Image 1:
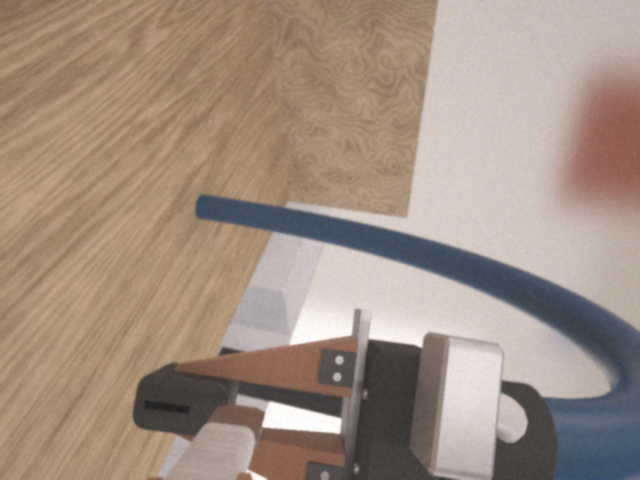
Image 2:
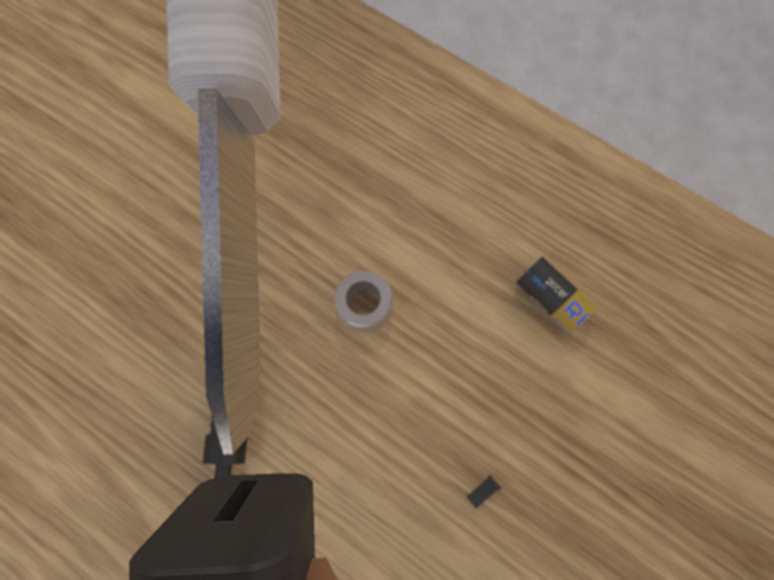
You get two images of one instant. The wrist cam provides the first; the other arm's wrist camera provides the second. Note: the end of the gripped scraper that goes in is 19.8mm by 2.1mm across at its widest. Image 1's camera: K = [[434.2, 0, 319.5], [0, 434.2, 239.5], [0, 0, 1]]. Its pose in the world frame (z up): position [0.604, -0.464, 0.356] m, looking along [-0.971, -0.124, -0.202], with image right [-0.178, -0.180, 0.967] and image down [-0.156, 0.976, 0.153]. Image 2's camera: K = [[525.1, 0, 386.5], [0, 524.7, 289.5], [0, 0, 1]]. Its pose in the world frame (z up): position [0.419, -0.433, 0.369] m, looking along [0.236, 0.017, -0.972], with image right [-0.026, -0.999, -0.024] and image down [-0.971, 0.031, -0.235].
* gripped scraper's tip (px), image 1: (244, 406)
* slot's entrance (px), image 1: (166, 407)
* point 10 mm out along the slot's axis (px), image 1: (159, 413)
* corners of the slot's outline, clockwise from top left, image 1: (144, 400), (189, 406), (188, 414), (143, 408)
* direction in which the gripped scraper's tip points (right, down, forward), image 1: [-0.04, 0.12, 0.99]
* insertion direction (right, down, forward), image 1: [-0.04, 0.12, 0.99]
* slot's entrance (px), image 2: (237, 498)
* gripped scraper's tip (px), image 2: (238, 442)
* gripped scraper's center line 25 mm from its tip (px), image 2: (233, 251)
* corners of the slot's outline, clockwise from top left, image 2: (241, 480), (258, 480), (233, 520), (212, 521)
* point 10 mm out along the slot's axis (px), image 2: (236, 449)
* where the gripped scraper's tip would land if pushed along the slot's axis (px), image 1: (250, 395)
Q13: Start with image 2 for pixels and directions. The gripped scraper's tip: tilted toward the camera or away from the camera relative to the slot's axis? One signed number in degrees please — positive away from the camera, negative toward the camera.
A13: 0
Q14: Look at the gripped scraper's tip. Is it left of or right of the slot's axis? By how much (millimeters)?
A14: 0.4 mm right
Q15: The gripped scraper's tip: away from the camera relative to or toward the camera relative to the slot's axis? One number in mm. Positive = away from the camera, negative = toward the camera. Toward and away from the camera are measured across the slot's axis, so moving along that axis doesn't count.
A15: -39.8
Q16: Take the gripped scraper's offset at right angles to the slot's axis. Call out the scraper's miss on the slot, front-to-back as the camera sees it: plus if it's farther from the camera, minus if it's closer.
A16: -39.8 mm
